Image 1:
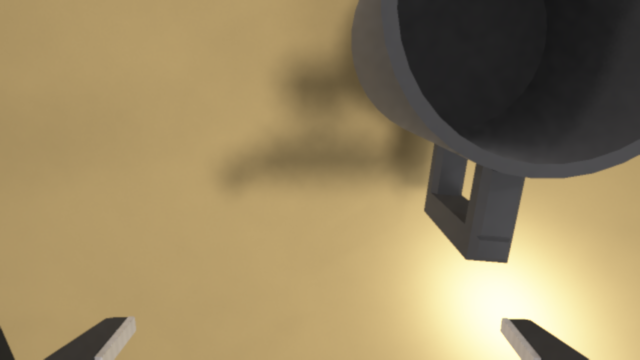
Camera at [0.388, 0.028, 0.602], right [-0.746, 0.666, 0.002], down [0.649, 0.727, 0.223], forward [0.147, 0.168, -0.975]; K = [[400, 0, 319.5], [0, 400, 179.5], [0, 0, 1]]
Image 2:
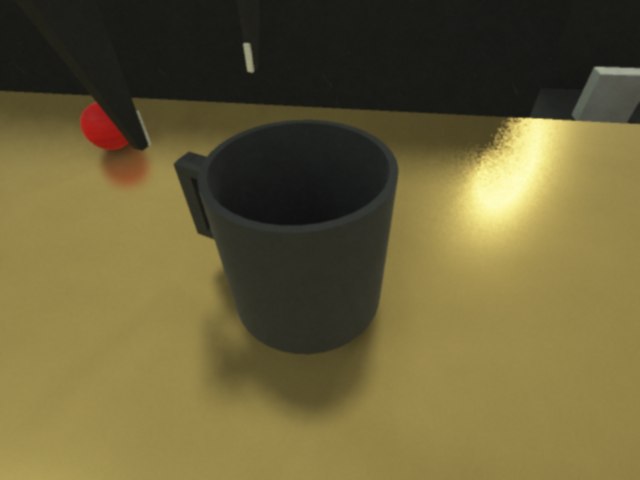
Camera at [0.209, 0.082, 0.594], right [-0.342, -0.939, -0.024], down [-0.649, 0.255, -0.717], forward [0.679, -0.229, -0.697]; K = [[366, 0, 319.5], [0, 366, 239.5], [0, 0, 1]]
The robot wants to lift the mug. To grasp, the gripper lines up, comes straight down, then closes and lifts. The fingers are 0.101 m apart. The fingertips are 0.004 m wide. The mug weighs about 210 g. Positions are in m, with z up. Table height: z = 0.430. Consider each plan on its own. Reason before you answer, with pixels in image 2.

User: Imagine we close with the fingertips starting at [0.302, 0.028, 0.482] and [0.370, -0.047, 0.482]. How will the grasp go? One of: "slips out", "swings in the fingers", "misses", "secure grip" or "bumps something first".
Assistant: Open fingertips: [373, 254] and [437, 143]
Their height above the table: 0.052 m
Way in: a finger hits the mug at [381, 202].
Answer: bumps something first

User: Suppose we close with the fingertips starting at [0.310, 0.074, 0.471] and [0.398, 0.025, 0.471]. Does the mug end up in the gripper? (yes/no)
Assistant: Open fingertips: [264, 288] and [307, 160]
Their height above the table: 0.041 m
Way in: a finger hits the mug at [253, 221].
Answer: no
